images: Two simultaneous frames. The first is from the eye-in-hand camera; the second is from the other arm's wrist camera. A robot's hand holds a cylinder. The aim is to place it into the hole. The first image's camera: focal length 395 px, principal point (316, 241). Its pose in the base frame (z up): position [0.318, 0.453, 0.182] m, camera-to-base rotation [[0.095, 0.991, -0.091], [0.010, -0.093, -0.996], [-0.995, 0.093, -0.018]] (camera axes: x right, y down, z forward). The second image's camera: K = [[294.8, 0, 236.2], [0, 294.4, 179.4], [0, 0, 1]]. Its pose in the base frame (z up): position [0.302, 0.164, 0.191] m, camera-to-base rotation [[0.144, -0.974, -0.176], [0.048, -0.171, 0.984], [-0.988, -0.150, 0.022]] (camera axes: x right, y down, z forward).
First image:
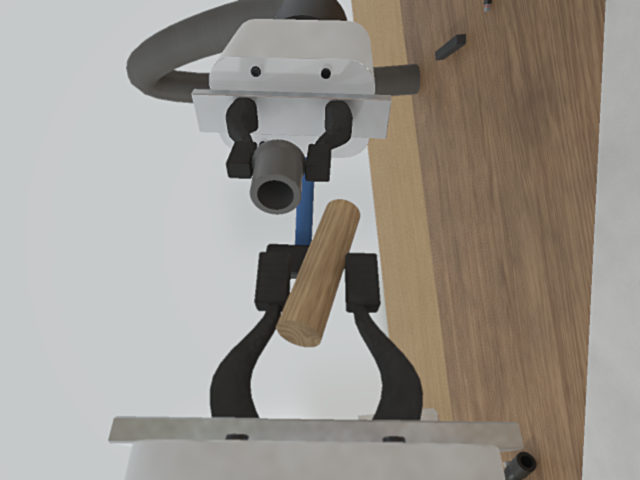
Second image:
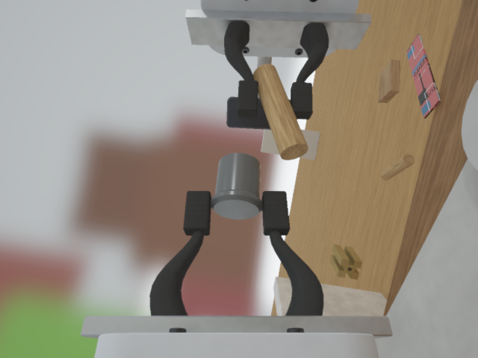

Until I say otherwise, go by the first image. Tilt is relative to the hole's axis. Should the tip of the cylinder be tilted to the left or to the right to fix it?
The tip should be tilted to the left.
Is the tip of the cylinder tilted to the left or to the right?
The tip is tilted to the right.
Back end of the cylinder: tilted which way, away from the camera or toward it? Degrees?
Away from the camera, 3°
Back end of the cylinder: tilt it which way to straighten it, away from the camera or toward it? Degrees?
Toward the camera, 3°
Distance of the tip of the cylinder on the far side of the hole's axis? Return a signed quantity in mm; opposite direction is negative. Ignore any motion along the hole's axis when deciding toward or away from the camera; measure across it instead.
3
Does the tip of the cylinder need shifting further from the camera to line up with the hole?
no
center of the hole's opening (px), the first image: (275, 195)
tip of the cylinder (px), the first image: (342, 213)
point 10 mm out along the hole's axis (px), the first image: (273, 212)
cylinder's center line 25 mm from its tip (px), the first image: (325, 261)
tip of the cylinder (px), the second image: (294, 152)
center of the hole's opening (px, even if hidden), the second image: (239, 164)
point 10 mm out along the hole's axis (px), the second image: (240, 148)
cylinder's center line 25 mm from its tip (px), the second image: (279, 112)
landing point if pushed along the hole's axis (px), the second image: (294, 163)
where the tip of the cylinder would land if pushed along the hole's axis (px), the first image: (341, 202)
